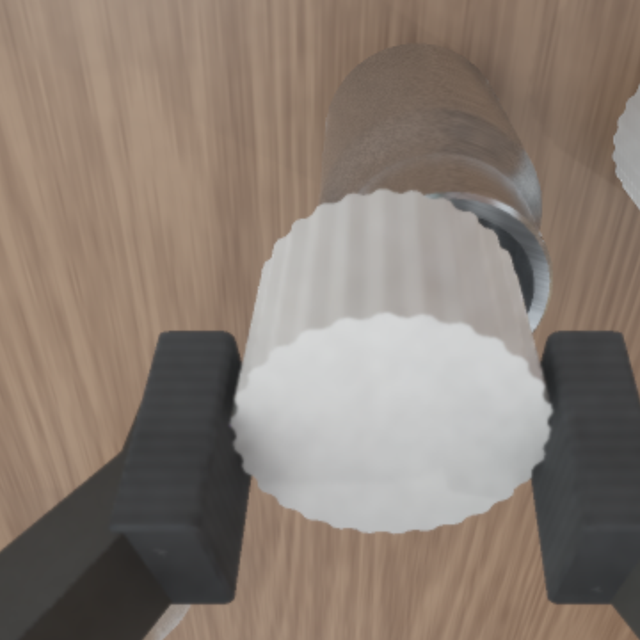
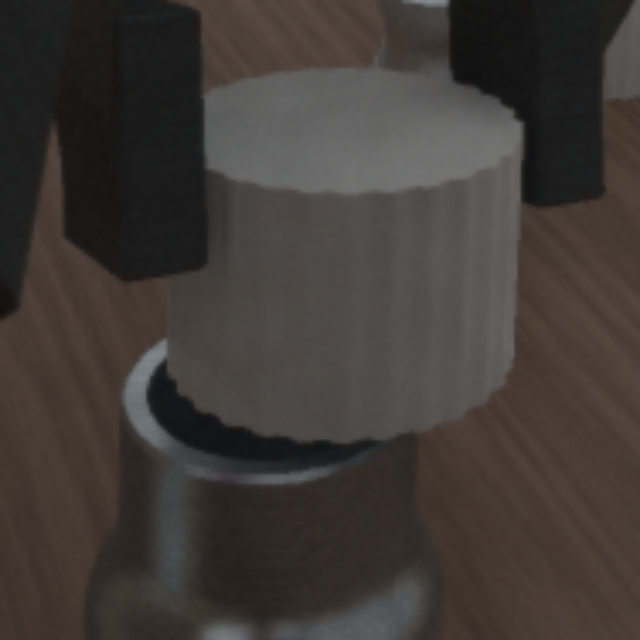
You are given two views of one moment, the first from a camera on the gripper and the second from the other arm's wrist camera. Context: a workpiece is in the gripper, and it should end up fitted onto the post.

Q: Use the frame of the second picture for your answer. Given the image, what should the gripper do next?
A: Tilt the workpiece's rear end 4 deg closer to the camera, pivoting on its leading end. Move the workpiece 8.0 mm left and 4.3 mm closer to the camera. Then guide it straight on.
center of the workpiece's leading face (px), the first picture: [389, 307]
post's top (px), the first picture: [445, 296]
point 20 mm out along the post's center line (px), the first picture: [460, 374]
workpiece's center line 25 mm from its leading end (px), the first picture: [391, 422]
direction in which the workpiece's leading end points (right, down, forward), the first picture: [-0.02, -0.67, 0.74]
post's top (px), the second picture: [271, 385]
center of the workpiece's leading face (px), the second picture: [341, 351]
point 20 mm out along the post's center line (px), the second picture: [275, 228]
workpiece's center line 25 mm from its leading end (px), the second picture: [347, 150]
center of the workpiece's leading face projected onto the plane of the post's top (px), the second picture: [341, 364]
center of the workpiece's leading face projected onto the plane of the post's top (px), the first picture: [388, 301]
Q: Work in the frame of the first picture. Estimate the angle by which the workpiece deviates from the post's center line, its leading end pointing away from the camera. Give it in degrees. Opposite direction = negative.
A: -4
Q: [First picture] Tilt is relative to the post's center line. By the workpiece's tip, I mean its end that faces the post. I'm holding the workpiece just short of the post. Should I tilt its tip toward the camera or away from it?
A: Away from the camera.
